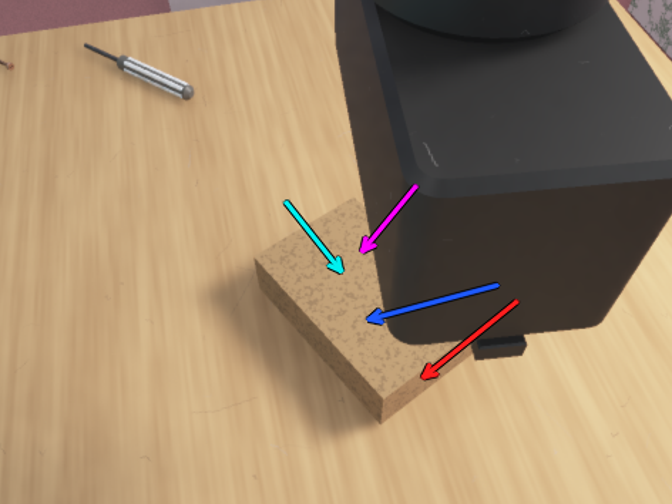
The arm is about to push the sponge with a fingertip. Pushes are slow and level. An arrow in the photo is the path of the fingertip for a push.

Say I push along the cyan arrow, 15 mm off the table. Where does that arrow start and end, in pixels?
From [286, 202] to [340, 270]

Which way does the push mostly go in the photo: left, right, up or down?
down

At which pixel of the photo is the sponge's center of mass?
[366, 302]

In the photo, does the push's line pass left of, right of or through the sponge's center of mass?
Through it

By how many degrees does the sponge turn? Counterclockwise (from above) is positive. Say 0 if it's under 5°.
0
